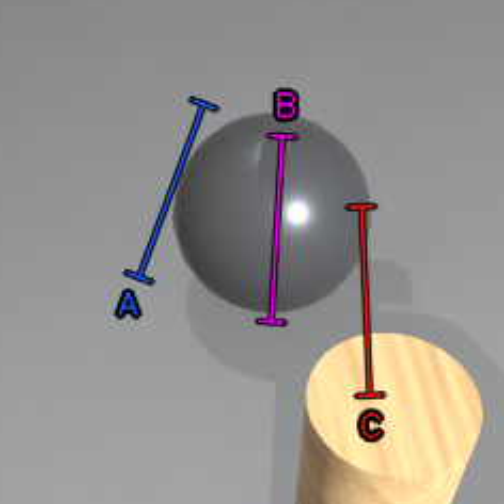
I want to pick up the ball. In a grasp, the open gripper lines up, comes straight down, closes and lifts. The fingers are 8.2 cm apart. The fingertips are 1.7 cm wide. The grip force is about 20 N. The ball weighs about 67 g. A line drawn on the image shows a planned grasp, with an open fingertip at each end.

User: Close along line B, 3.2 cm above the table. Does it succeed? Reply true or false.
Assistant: true
